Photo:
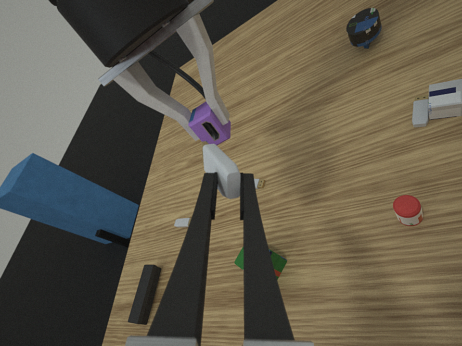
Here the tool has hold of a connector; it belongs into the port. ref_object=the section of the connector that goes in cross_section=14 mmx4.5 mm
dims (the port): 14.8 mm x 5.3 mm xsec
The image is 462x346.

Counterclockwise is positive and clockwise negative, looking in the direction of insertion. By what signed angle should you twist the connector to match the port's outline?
+34°
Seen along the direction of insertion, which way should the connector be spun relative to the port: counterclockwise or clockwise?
It should be spun counterclockwise.
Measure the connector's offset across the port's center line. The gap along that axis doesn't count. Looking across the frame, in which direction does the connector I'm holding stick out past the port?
To the left.
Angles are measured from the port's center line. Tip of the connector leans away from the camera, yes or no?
Yes
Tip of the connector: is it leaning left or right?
Left.
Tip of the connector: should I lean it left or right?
Right.
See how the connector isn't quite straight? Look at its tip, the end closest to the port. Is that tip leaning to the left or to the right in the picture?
Left
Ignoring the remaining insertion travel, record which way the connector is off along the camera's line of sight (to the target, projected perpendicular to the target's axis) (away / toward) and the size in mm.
Toward, 2.0 mm
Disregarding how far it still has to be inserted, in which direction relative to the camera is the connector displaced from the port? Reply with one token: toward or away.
toward
